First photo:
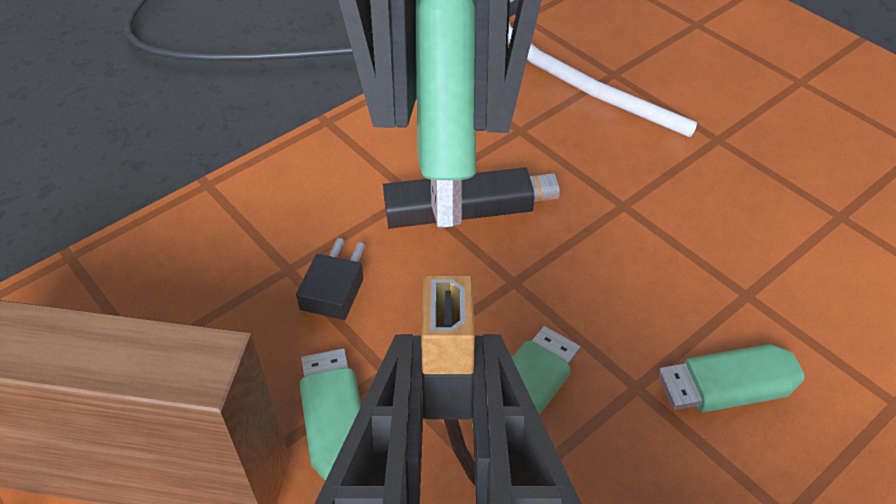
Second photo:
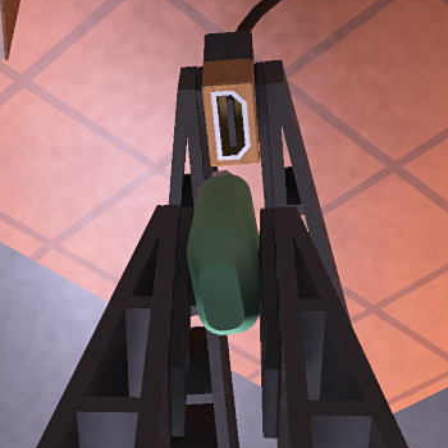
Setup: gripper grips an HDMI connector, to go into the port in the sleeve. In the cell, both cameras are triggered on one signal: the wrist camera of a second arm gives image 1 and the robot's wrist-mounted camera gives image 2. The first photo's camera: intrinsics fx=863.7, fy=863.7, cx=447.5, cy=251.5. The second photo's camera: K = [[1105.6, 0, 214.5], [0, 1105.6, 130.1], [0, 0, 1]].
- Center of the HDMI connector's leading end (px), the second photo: [231, 204]
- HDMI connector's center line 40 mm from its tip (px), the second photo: [222, 287]
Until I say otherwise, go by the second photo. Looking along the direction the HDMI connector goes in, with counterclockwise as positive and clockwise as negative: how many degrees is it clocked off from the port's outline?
6°
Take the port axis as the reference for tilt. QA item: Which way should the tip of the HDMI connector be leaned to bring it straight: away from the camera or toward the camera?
The tip should be leaned 17° toward the camera.
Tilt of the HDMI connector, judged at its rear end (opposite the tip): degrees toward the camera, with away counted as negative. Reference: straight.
17°
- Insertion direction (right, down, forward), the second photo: [0.01, -0.52, 0.85]
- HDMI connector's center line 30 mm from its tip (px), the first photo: [445, 51]
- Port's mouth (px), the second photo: [231, 125]
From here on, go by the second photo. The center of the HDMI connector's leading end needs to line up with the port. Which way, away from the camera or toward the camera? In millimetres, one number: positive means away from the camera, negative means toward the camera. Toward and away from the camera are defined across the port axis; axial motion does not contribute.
-3.1
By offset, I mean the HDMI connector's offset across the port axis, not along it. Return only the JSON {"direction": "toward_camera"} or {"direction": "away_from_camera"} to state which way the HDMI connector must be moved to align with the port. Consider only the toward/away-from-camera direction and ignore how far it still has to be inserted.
{"direction": "toward_camera"}
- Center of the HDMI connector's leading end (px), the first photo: [446, 216]
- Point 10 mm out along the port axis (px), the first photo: [447, 265]
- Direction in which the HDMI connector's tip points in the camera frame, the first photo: [0.01, 0.94, 0.33]
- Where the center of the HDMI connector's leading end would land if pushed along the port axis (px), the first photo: [446, 314]
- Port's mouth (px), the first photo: [447, 304]
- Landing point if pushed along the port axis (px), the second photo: [231, 138]
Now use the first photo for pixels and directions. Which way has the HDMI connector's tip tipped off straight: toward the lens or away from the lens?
Toward the lens, by 17°.
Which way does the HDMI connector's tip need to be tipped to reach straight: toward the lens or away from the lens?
Away from the lens, by 17°.
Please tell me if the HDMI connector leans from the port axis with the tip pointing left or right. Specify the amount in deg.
0°
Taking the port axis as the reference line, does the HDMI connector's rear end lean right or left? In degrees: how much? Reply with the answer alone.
0°
